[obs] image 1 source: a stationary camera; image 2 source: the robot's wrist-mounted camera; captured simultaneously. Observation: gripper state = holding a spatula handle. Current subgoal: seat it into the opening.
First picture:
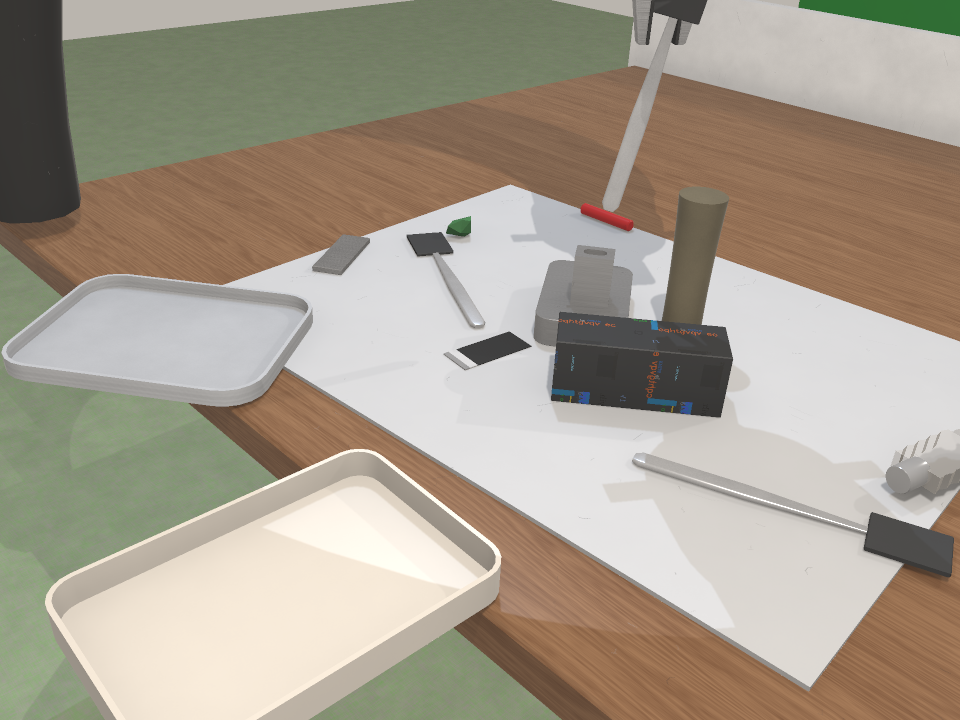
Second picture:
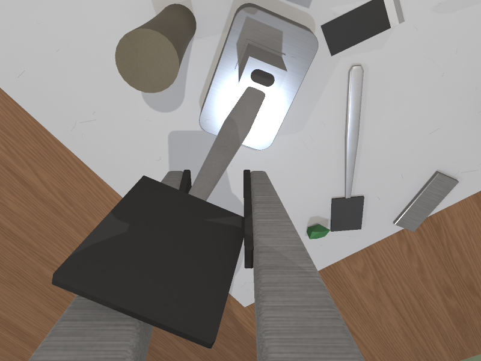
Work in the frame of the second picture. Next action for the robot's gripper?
Swing the spatula handle's back end 9 degrees to the right and 7 degrees further from the camera, pivoting on its leading end. Shift the spatula handle 4.6 mm to the right and 2.6 mm further from the camera. Then push it straight in.
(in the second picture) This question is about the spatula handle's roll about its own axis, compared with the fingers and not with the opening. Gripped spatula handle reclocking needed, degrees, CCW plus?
+21°
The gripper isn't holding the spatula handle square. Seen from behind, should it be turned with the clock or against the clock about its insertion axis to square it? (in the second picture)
It should be turned against the clock.
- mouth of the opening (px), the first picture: (595,252)
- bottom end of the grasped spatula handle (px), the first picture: (608,210)
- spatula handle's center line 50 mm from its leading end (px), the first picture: (632,137)
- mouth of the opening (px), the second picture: (262,77)
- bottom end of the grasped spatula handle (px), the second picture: (256,91)
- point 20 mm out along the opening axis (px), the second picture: (264,88)
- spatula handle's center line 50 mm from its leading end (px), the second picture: (241,117)
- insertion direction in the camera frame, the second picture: [0.00, -0.53, 0.85]
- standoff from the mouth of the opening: 30.5 mm
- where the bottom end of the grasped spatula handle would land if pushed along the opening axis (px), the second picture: (254,75)
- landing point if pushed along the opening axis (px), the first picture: (603,253)
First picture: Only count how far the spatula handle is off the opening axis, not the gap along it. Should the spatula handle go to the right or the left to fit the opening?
It should go to the left.
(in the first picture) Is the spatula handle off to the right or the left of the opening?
It's off to the right.
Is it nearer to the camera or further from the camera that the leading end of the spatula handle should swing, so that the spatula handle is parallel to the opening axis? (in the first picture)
nearer
